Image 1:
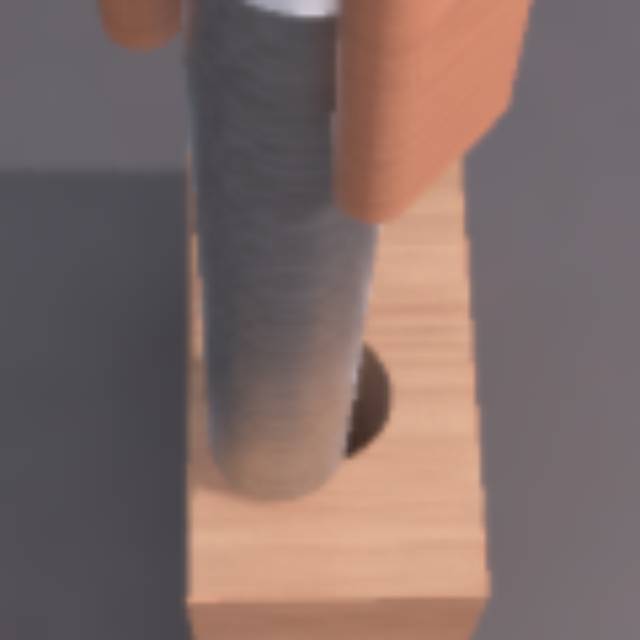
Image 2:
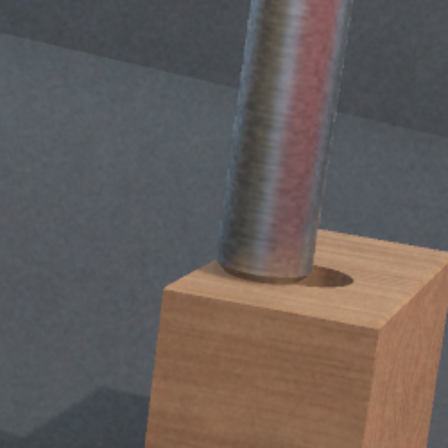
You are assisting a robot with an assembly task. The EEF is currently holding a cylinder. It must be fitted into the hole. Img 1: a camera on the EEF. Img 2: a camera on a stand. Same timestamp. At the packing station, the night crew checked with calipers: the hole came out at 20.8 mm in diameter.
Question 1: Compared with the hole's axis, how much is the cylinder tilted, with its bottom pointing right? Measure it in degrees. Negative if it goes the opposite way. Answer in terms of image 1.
-1
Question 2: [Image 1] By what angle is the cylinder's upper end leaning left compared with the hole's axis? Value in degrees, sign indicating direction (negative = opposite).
-1
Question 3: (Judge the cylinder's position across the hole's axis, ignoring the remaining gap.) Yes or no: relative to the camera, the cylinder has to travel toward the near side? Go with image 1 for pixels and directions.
No
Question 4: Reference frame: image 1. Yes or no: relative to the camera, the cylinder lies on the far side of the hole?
No
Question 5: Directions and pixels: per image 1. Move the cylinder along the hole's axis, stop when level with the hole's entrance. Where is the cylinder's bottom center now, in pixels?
[277, 444]
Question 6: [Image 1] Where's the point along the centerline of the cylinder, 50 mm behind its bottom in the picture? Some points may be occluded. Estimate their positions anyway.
[286, 257]
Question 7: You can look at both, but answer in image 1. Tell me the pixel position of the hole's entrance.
[317, 394]
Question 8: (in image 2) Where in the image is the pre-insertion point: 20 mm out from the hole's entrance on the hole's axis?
[313, 171]
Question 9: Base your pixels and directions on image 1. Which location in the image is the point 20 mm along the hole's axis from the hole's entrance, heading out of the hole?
[320, 325]
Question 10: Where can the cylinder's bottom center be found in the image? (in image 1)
[277, 443]
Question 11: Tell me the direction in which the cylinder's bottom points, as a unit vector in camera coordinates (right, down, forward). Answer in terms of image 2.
[-0.15, 0.97, 0.21]
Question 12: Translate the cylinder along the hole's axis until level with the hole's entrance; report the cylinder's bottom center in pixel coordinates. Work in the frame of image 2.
[262, 275]
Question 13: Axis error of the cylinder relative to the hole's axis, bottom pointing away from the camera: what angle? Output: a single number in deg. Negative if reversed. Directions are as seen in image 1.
+1
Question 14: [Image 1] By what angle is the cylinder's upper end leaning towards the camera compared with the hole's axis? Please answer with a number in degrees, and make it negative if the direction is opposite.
+1
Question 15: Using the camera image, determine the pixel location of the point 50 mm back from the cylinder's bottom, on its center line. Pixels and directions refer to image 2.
[300, 8]
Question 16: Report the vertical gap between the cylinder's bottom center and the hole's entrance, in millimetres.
0.3 mm
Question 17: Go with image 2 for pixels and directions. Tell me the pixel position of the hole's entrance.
[300, 273]
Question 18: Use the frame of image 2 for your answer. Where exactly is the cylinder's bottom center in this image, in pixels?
[262, 273]
